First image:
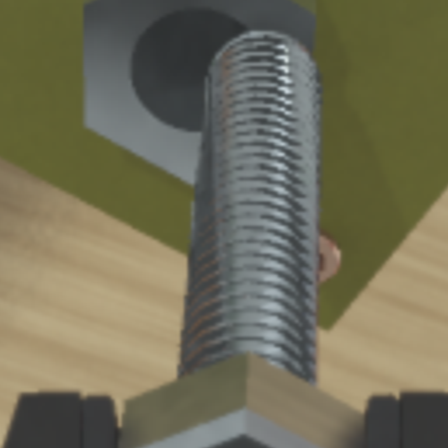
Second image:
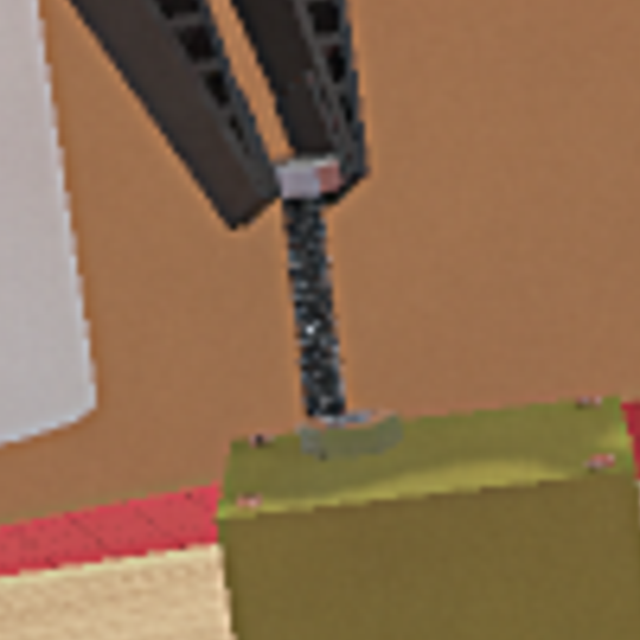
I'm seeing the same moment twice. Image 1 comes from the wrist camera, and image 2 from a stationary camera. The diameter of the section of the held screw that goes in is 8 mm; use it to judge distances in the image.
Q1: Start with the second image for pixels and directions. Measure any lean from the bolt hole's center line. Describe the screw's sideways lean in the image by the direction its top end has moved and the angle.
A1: Right, 2°

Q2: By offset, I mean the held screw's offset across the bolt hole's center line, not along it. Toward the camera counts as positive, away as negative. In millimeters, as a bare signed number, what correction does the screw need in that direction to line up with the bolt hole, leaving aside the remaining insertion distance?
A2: -2.2

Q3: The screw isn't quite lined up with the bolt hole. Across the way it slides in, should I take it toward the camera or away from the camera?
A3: away
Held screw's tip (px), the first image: [264, 81]
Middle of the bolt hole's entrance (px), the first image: [197, 71]
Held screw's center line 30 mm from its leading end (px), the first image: [248, 346]
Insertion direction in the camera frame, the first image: [0.00, -0.70, 0.72]
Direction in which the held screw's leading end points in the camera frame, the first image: [0.04, -0.69, 0.72]
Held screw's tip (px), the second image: [325, 415]
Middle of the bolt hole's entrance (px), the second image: [348, 417]
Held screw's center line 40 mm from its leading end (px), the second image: [300, 190]
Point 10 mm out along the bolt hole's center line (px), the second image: [340, 362]
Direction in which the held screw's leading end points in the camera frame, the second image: [0.12, 0.99, 0.06]
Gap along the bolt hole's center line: 1.4 mm
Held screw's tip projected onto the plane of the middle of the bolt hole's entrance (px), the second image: [326, 423]
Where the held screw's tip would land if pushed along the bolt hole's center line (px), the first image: [263, 71]
